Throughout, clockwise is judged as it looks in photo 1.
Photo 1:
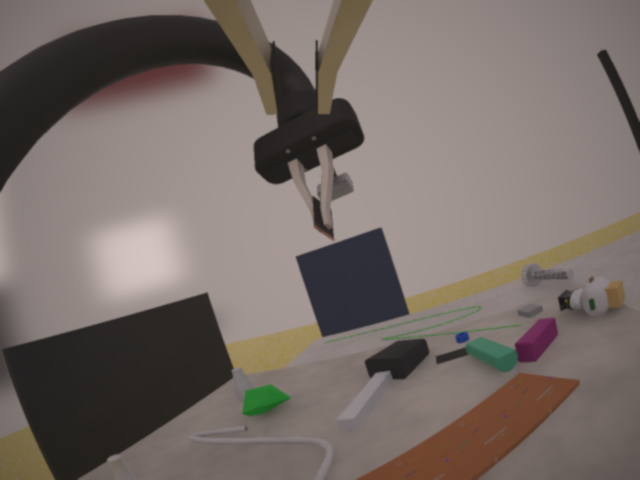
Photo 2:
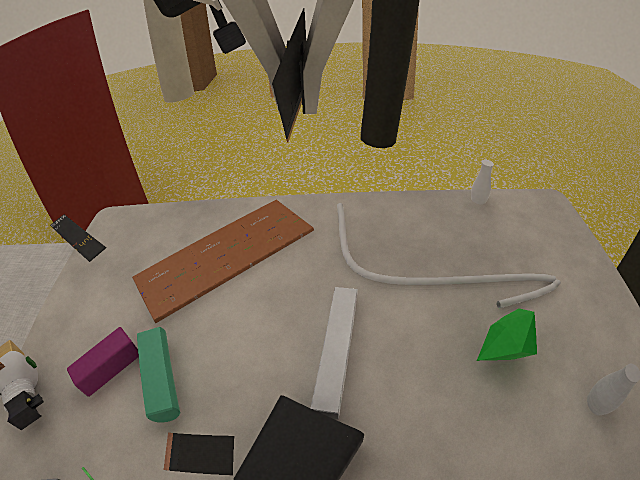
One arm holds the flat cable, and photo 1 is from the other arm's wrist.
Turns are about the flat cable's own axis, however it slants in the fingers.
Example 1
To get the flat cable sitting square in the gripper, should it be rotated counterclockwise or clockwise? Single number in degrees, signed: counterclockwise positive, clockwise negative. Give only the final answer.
-16

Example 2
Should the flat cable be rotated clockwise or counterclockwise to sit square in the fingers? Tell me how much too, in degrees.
Clockwise, 16°
